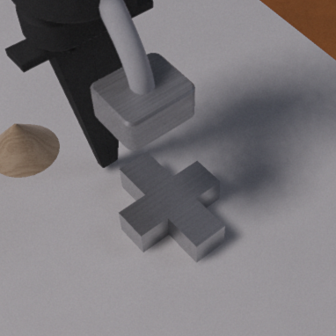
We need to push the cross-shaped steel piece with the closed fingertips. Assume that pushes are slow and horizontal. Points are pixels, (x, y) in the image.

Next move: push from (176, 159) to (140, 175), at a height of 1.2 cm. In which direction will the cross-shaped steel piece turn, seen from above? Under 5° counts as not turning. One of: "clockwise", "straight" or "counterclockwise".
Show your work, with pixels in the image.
In the image, it goes mostly left.
The center of mass is at (170, 205).
The push's line passes above the center of mass.
Pushing left, above the center of mass, turns it counterclockwise.
Answer: counterclockwise
